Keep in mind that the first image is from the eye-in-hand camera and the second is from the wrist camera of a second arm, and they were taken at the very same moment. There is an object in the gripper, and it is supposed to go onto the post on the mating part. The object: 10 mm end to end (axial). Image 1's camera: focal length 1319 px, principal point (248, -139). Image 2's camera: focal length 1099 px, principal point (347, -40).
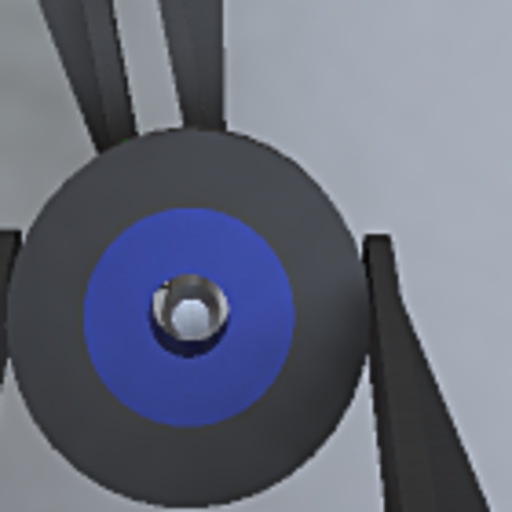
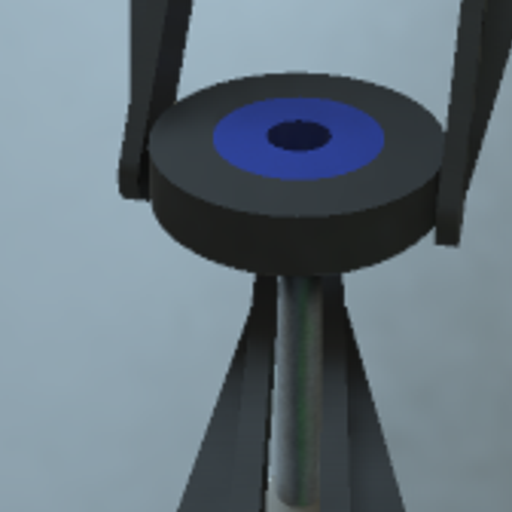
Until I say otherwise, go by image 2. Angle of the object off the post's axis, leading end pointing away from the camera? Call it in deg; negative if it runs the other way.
0

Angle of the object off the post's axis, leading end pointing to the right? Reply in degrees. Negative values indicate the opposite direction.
0

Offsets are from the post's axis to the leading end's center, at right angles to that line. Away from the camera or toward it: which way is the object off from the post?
toward

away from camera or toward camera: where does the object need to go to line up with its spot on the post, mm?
away from camera, 2.3 mm
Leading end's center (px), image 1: (191, 301)
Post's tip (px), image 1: (191, 318)
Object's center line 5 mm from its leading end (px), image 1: (190, 308)
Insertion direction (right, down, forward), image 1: [-0.02, 0.15, 0.99]
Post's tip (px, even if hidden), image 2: (301, 192)
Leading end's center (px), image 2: (298, 193)
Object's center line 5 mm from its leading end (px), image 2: (298, 163)
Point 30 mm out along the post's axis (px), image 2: (303, 10)
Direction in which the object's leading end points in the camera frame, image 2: [-0.03, 0.95, 0.33]
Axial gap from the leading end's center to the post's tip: 1.3 mm
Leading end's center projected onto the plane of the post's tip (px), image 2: (297, 200)
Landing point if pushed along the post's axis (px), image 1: (191, 299)
